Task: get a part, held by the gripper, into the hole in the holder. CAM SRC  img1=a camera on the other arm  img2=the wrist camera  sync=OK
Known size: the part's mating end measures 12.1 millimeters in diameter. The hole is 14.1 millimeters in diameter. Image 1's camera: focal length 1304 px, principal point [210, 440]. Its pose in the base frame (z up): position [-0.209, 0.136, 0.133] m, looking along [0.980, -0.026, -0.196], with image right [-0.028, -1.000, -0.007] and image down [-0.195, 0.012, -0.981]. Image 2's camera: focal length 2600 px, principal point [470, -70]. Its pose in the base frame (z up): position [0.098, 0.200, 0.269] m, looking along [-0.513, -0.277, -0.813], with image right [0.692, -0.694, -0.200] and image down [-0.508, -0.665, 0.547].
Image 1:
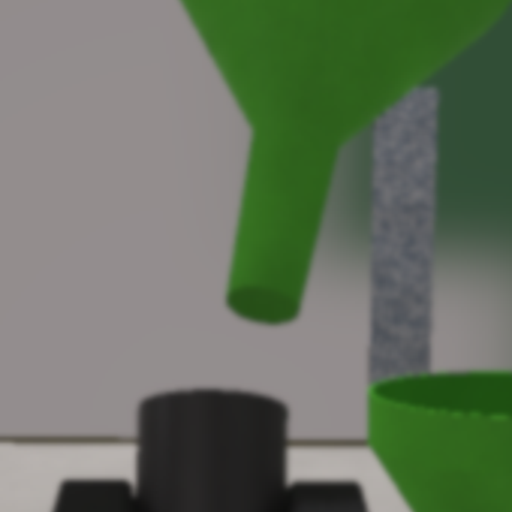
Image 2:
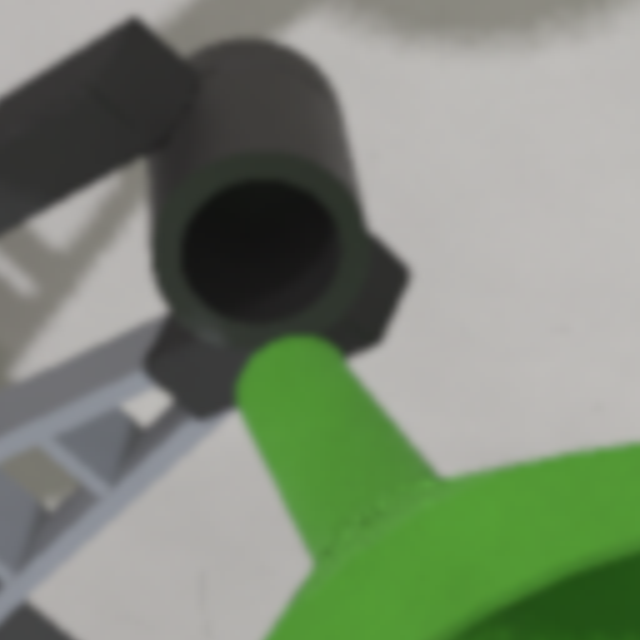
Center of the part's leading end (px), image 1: [262, 306]
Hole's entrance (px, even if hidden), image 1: [213, 408]
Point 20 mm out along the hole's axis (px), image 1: [216, 261]
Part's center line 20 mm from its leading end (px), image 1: [288, 176]
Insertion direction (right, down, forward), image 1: [-0.02, 0.97, -0.23]
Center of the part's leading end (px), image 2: [292, 389]
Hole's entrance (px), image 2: [260, 252]
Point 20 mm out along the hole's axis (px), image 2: [274, 359]
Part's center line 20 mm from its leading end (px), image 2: [370, 510]
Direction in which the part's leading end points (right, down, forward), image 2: [-0.36, -0.31, 0.88]
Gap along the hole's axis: 12.9 mm
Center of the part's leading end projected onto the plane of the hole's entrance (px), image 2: [282, 319]
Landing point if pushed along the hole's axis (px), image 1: [261, 403]
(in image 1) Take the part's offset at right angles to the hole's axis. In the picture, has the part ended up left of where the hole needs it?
No
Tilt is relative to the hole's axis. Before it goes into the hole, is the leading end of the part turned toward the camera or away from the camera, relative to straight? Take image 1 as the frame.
toward
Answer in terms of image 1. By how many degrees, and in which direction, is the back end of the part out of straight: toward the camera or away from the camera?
10°, away from the camera
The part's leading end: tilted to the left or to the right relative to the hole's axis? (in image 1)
Left
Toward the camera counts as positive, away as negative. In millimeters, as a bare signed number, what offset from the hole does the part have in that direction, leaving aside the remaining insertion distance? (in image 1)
3.1
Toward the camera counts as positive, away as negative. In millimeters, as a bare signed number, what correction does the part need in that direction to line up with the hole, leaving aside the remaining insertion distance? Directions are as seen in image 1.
-3.1
